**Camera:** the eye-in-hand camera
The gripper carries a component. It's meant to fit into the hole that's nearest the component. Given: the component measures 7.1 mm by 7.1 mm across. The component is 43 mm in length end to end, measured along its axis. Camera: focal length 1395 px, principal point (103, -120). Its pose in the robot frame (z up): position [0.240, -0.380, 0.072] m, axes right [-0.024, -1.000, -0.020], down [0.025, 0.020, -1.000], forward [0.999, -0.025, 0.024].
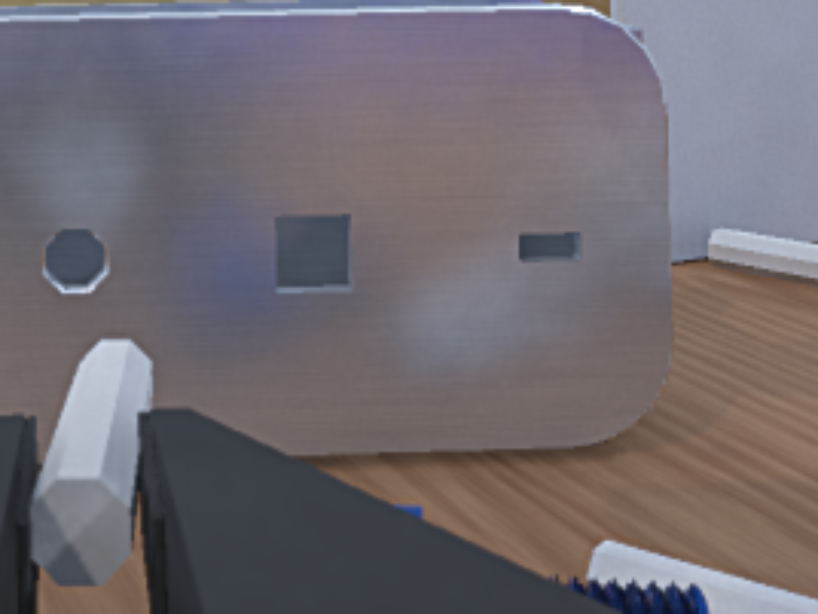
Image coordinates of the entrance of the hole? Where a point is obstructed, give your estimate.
(75, 259)
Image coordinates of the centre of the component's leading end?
(116, 377)
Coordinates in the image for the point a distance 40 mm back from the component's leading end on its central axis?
(83, 515)
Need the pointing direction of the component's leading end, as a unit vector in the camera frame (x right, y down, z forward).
[0.07, 0.11, 0.99]
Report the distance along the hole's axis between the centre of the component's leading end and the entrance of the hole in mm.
Hard to tell when looking along the axis: probably 32 to 51 mm. A look from the side would settle it.
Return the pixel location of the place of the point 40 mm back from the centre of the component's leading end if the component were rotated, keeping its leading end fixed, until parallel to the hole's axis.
(134, 564)
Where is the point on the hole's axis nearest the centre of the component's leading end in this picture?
(77, 357)
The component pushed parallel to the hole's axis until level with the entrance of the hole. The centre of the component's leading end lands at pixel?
(106, 275)
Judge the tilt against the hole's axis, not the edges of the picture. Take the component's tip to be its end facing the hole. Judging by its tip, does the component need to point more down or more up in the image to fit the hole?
up
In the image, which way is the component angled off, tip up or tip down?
Tip down
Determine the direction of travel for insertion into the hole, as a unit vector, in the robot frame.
[1.00, 0.00, 0.00]
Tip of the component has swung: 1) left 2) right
2
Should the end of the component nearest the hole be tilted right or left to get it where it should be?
left
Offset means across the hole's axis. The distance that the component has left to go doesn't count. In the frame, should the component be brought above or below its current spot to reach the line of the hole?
Above
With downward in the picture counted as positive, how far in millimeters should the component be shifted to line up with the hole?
-2 mm
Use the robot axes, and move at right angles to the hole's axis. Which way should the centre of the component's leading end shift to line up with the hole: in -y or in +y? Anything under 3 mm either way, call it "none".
+y
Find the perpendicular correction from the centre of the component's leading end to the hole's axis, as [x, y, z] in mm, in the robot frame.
[0.0, 3.9, 2.1]
